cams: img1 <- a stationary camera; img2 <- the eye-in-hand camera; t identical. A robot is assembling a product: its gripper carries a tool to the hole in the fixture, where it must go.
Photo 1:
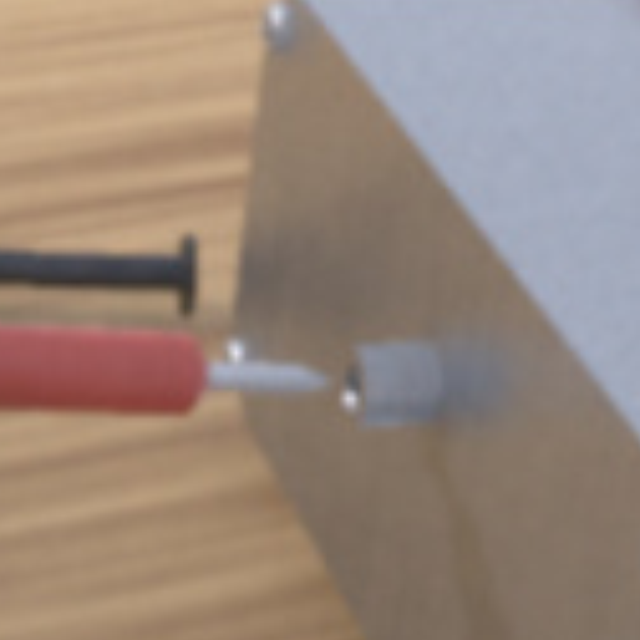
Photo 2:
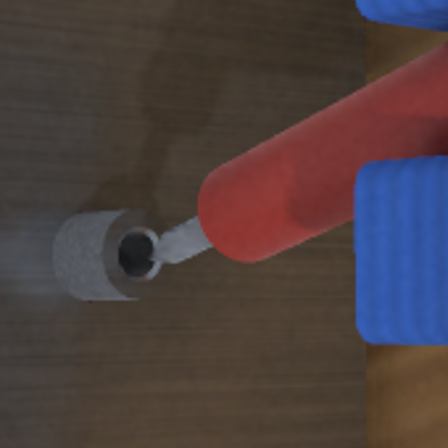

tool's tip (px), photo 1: [331, 381]
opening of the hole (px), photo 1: [353, 385]
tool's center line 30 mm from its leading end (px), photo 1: [33, 368]
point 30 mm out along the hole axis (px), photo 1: [25, 396]
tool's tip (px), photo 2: [151, 257]
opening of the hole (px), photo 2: [140, 254]
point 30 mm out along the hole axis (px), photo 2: [399, 243]
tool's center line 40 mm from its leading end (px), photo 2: [430, 119]
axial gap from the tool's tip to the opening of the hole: 2 mm
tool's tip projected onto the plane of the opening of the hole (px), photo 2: [136, 258]
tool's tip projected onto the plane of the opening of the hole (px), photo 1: [352, 380]
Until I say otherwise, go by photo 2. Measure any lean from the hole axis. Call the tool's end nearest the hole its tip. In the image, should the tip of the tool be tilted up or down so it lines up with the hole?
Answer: up
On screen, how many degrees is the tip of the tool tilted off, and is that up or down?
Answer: 11°, down
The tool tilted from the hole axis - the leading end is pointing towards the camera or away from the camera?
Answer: away
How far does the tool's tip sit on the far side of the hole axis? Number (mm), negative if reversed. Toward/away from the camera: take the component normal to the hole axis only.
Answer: 0
